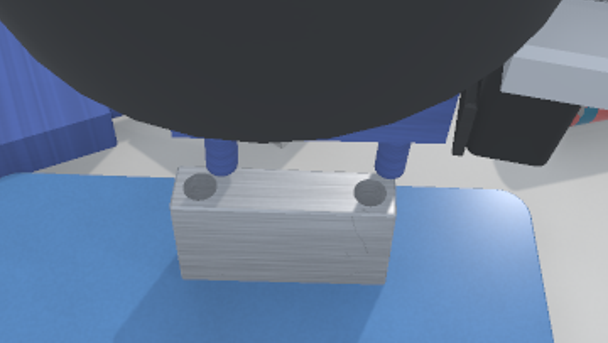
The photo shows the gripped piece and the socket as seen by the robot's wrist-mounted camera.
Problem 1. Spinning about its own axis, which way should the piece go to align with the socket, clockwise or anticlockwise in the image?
It should go clockwise.

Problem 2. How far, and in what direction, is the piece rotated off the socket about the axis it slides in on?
3 degrees counterclockwise

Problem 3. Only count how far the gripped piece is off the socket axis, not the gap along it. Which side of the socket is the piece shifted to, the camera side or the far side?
The far side, 4.0 mm.

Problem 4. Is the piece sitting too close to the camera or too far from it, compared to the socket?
Too far

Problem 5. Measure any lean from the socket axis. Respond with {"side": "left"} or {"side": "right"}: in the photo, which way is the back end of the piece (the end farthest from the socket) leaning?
{"side": "right"}

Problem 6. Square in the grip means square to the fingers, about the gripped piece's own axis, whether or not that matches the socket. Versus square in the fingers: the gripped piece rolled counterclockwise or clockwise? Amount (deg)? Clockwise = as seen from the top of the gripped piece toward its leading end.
13 deg counterclockwise
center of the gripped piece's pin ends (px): (306, 166)
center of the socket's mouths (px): (285, 189)
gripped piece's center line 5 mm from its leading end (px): (308, 150)
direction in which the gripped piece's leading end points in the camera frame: [-0.11, 0.69, 0.71]
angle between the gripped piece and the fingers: 19 deg
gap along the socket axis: 0.0016 m
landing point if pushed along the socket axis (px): (306, 172)
